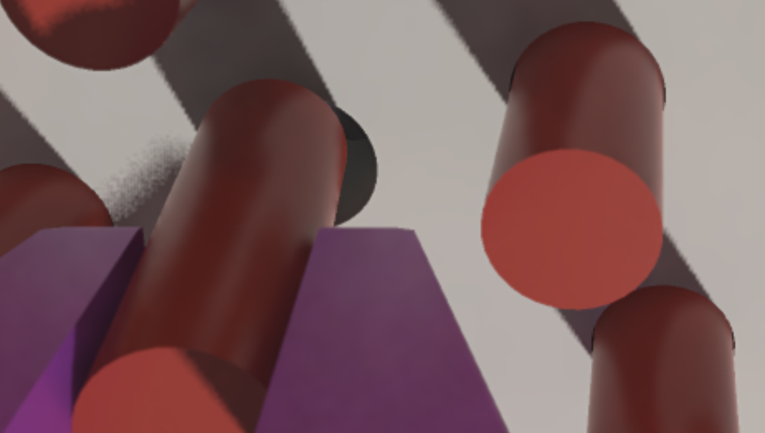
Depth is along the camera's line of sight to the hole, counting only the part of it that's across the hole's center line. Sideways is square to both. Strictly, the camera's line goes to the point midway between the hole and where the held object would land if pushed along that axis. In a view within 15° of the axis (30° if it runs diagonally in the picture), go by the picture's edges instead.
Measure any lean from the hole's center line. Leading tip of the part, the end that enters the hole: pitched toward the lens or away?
Away

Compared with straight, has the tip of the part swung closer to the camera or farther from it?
farther

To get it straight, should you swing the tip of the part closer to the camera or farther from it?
closer

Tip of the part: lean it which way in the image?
Right

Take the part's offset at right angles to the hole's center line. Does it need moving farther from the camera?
Yes.

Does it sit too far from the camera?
No.

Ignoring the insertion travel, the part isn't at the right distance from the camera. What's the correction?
Move it farther from the camera.

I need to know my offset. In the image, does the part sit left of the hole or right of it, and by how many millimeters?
Left of it, 2.5 mm

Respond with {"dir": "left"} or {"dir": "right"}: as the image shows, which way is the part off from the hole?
{"dir": "left"}

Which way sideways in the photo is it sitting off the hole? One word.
left
